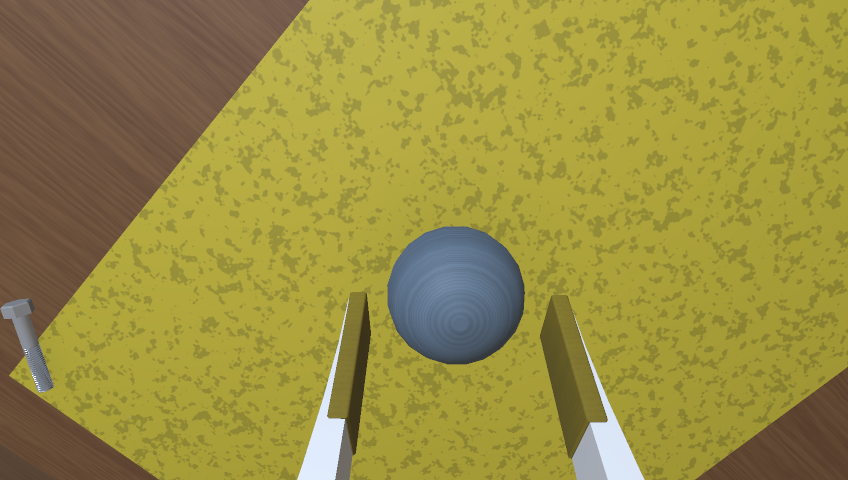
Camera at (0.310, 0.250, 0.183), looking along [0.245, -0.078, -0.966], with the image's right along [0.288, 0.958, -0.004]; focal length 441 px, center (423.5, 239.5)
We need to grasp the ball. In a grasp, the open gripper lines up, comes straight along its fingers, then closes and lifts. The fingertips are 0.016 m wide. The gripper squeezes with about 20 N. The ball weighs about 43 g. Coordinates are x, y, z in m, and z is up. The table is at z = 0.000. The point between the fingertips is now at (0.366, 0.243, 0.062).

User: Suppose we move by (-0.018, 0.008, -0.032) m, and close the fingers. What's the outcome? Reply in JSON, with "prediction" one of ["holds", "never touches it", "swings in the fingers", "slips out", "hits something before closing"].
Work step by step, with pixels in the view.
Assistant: Open fingertips: (386, 224) and (532, 227)
Their height above the table: 0.030 m
Way in: clear.
The fingers overlap it by 0.026 m from their tips.
They meet a corner or a slope.
That's too steep for friction to hold.
Answer: {"prediction": "slips out"}

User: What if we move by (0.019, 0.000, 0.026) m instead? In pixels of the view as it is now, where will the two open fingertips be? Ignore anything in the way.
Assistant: (380, 424) and (588, 427)

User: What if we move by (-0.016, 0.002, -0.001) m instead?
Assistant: (359, 260) and (539, 263)

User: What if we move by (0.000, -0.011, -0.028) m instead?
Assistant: (349, 289) and (494, 291)

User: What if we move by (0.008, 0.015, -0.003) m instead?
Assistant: (426, 318) and (596, 320)
